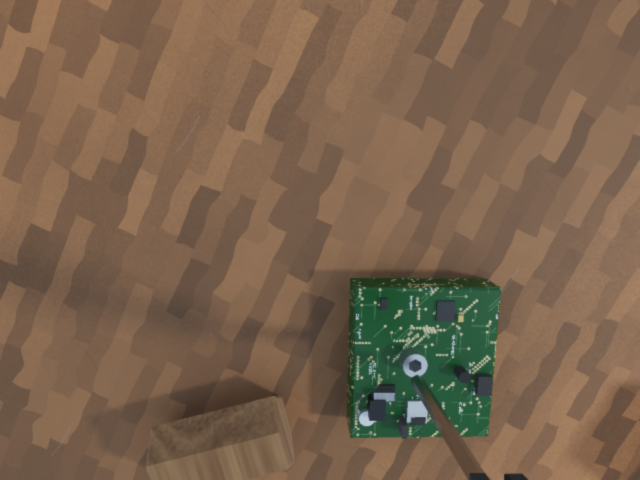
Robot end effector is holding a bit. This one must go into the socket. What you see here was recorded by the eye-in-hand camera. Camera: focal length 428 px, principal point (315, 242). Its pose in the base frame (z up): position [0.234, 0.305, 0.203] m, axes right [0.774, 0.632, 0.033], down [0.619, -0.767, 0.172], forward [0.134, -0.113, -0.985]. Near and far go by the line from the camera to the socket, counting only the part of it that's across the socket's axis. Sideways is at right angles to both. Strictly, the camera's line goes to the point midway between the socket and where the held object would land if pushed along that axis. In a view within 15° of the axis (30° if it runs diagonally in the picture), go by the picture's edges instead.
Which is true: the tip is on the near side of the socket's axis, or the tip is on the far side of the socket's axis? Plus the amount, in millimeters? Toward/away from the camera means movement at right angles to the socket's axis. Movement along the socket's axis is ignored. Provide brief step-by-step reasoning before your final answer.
Tip at (416, 379), socket at (415, 365)
Gap along the axis ≈ 8.0 mm
Pushed straight in, it lands at (411, 370)
Its miss has a component of 2.6 px to the far side
Scale that way ≈ 2.07 px/mm
Offset = 2.6 / 2.07 = 1.3 mm
Answer: Far side, 1.3 mm
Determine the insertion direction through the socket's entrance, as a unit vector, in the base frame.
[0.00, 0.00, -1.00]
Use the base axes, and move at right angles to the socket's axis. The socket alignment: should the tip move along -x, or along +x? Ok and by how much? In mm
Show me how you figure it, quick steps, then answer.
Move right ≈ 2.5 mm, along [0.37, 0.93, 0.00]
Move to the far side ≈ -1.3 mm, along [0.93, -0.37, 0.00]
x: 2.5 × 0.37 + -1.3 × 0.93 = -0.3 mm
Answer: -x, 0.3 mm
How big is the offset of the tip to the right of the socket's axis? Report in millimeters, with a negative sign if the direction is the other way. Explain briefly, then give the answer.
Tip at (416, 379), socket at (415, 365)
Gap along the axis ≈ 8.0 mm
Pushed straight in, it lands at (411, 370)
Its miss has a component of 5.6 px left
Scale that way ≈ 2.25 px/mm
Offset = 5.6 / 2.25 = 2.5 mm
Answer: -2.5
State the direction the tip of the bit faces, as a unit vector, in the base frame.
[-0.16, 0.02, -0.99]
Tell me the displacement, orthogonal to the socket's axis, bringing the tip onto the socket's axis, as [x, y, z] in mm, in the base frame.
[-0.3, 2.8, 0.0]
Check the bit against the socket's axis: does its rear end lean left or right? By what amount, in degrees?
Right, 2°
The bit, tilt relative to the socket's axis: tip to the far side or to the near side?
Near side
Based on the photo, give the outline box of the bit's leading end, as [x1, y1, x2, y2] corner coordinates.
[410, 374, 422, 385]
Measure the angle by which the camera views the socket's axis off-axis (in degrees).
30°
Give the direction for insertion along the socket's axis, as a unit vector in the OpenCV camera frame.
[-0.03, -0.17, 0.98]
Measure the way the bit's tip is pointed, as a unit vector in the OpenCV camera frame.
[-0.14, -0.29, 0.95]
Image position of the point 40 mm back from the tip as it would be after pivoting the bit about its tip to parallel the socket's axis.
(447, 437)
